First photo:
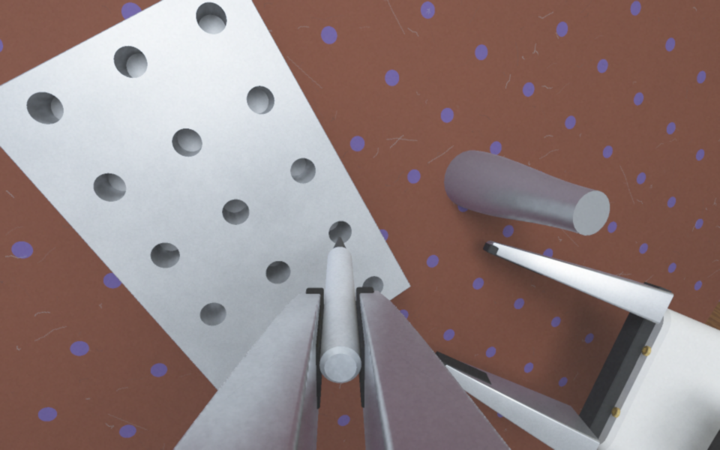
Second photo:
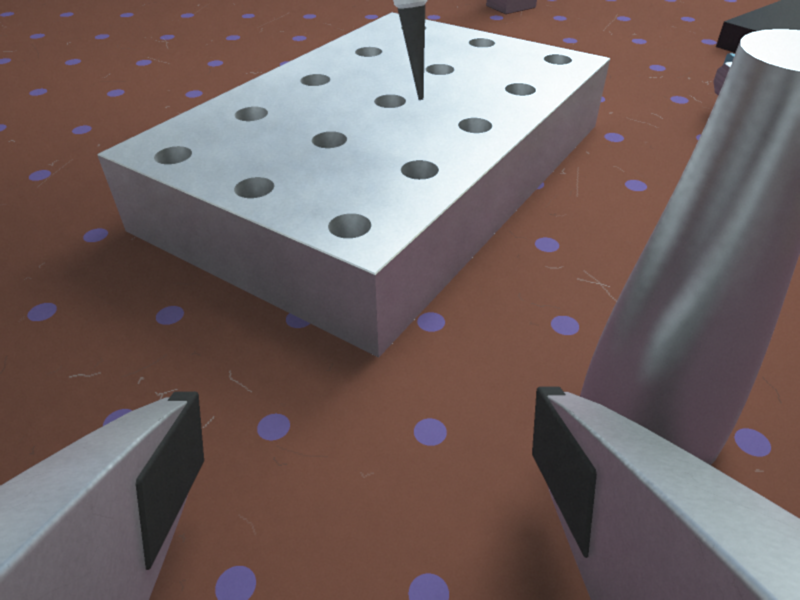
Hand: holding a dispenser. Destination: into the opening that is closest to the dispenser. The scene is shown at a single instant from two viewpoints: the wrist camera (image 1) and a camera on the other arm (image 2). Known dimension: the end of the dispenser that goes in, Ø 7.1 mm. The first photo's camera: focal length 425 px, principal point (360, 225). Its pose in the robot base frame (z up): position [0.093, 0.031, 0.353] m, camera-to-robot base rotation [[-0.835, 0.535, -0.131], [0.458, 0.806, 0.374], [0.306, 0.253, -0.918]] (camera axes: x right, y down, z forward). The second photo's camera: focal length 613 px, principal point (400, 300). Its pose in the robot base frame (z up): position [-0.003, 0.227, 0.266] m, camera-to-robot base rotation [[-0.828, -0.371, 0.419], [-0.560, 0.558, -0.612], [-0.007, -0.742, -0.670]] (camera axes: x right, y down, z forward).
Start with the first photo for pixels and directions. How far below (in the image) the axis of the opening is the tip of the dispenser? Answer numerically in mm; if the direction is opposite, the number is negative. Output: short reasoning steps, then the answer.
Tip at (339, 238), opening at (340, 232)
Gap along the axis ≈ 17.7 mm
Pushed straight in, it lands at (329, 227)
Its miss has a component of 6.1 px up in the image
Scale that way ≈ 2.18 px/mm
Offset = 6.1 / 2.18 = 2.8 mm
So: -2.8

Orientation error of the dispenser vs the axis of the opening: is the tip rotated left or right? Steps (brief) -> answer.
Tip at (339, 238)
50 mm back along its center line: (339, 289)
If it were straight, that would be at (384, 286)
The difference has a component of 42.8 px left
At about 3.32 px/mm, that's 42.8 / 3.32 = 12.9 mm
Its back end leans asin(12.9 / 50) = 15° that way, so its tip points right
So: right
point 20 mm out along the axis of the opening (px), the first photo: (353, 245)
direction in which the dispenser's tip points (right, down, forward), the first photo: [-0.05, -0.26, 0.96]
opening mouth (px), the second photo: (419, 169)
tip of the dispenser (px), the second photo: (421, 99)
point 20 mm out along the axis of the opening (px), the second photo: (420, 100)
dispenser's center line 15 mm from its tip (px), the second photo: (414, 39)
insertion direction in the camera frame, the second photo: [0.01, 0.74, 0.67]
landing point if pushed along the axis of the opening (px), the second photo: (420, 159)

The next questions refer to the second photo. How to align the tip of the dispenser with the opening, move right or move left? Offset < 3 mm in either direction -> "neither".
neither
